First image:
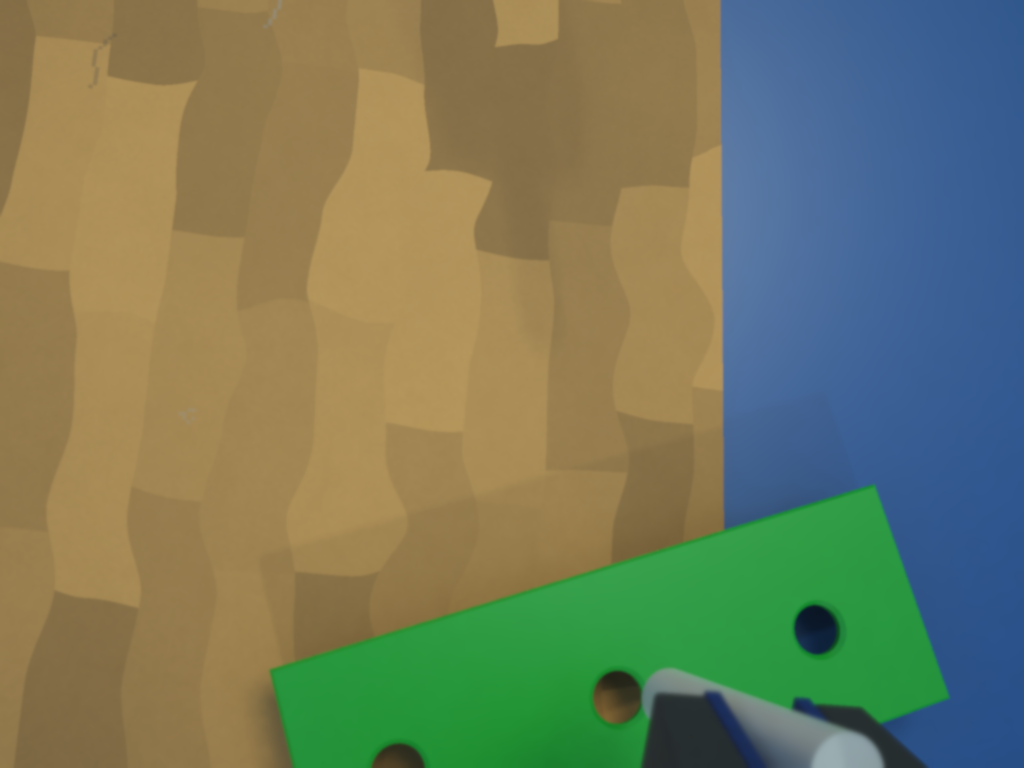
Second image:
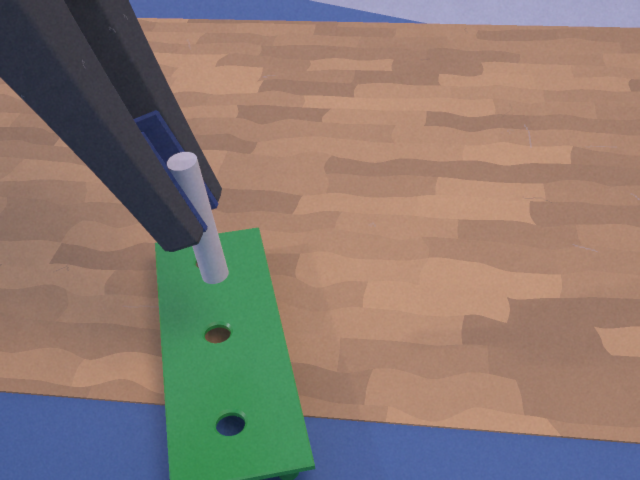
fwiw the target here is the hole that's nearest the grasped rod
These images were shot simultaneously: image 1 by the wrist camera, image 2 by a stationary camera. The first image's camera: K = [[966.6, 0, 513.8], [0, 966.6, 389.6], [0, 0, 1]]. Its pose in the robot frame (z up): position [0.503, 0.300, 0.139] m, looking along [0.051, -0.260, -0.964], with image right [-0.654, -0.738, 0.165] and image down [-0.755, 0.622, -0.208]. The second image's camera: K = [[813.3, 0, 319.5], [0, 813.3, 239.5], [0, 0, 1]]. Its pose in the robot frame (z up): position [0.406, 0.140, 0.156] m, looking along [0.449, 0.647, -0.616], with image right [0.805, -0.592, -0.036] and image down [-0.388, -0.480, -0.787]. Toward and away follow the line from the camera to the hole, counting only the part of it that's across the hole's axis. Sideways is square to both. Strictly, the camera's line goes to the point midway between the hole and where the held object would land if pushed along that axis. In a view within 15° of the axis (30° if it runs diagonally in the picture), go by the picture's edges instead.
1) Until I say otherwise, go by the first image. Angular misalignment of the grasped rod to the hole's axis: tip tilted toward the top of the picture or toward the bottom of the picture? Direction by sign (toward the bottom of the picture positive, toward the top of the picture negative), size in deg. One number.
-2.5

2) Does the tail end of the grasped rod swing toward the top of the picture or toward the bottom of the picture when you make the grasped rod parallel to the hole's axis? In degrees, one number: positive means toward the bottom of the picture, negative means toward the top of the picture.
-2.5

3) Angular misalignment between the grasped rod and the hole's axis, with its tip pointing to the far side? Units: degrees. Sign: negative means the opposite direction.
-6.3

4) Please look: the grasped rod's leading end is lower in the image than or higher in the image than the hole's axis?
higher

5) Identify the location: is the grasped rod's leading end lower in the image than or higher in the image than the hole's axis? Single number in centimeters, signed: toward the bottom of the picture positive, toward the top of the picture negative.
-0.18
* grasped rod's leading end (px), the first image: (668, 697)
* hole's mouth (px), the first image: (619, 697)
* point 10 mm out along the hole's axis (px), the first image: (641, 705)
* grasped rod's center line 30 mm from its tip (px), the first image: (814, 760)
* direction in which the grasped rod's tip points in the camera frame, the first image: [-0.25, 0.13, 0.96]
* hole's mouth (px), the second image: (217, 332)
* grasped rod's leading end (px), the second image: (215, 274)
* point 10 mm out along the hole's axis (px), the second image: (212, 303)
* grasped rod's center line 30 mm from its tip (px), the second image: (187, 178)
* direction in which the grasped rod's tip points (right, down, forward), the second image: [0.12, 0.73, 0.68]
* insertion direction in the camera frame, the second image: [0.04, 0.79, 0.62]
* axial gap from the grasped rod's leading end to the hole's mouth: 2.00 cm
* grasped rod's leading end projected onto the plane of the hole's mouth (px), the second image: (224, 333)
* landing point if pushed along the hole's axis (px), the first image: (621, 683)

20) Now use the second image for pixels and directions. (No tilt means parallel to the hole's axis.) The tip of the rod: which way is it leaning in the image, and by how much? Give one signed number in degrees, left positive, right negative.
-5.6°

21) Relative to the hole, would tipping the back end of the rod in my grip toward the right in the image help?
Yes
